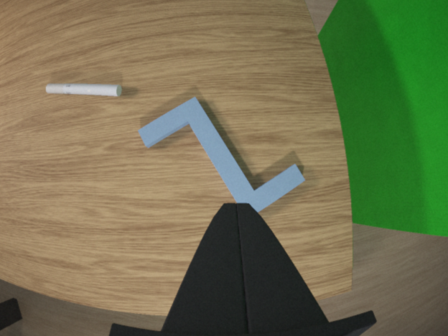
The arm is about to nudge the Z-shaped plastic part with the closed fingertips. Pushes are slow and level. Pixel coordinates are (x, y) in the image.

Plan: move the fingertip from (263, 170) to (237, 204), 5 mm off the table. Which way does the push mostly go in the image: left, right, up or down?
down

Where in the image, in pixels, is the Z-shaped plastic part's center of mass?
(220, 155)

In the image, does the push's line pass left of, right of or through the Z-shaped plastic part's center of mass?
Right of it

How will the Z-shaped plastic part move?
It slides, and turns clockwise by about 20° (seen from above).
